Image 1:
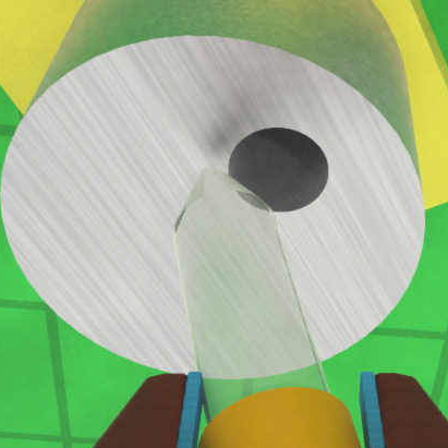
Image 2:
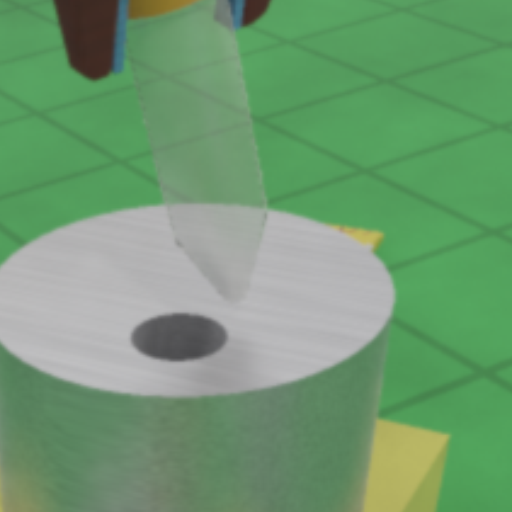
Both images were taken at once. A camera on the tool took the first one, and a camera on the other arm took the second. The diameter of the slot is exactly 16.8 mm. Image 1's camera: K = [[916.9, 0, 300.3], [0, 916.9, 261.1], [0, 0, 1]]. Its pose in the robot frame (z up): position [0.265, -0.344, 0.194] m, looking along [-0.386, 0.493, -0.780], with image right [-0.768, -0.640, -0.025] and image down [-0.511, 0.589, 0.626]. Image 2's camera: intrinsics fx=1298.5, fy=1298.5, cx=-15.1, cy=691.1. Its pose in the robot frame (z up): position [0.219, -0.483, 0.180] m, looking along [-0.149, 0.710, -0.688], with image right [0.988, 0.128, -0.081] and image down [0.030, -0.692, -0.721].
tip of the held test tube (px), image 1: (211, 175)
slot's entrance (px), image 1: (278, 171)
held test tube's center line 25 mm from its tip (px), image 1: (237, 281)
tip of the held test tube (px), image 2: (235, 295)
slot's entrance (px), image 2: (178, 336)
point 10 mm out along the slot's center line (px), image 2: (180, 282)
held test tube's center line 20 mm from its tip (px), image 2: (212, 191)
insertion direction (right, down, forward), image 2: [0.08, 0.72, 0.69]
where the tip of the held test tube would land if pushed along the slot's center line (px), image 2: (234, 321)
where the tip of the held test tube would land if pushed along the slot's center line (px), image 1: (214, 159)
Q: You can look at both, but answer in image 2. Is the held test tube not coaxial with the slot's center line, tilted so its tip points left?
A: no
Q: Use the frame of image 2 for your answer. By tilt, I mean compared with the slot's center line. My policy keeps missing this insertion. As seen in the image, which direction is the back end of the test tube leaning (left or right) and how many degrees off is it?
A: Left, 13 degrees
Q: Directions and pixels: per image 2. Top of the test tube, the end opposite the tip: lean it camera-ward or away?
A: Away
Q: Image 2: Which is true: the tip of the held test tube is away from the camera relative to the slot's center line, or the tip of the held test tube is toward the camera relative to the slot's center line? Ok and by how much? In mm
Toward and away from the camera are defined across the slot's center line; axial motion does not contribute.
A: 5.3 mm away
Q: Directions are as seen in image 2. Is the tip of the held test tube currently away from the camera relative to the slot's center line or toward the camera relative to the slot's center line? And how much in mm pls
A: 5.3 mm away
